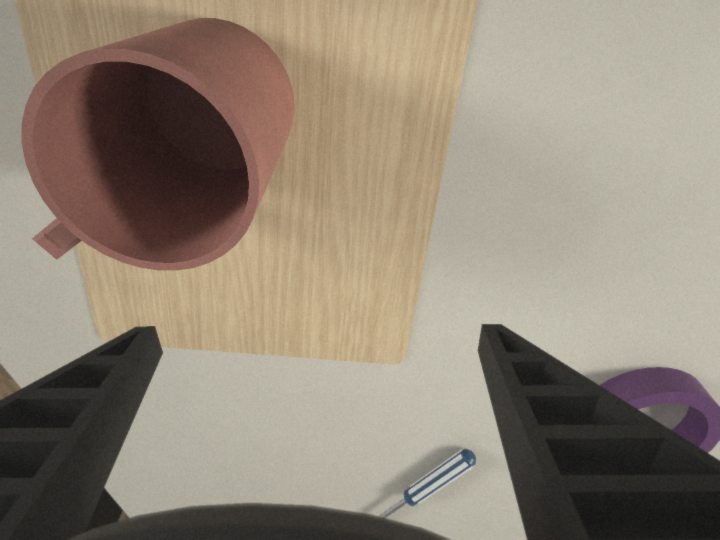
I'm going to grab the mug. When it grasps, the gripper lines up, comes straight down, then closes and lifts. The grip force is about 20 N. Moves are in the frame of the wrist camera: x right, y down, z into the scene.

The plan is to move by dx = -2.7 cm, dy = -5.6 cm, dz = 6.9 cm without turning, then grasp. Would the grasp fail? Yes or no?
No

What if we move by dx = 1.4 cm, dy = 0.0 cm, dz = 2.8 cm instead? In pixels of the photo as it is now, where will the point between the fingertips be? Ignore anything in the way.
[377, 324]

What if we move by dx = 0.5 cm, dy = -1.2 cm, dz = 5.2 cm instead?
[347, 280]

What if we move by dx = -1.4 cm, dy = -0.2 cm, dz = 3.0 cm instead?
[277, 316]

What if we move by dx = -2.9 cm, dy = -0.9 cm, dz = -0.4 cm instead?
[182, 300]

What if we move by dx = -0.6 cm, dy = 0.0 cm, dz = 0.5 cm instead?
[295, 335]

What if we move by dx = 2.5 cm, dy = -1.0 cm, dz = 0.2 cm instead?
[427, 291]

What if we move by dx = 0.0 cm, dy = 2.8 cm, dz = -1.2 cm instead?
[313, 490]

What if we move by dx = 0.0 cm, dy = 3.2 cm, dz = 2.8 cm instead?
[327, 437]
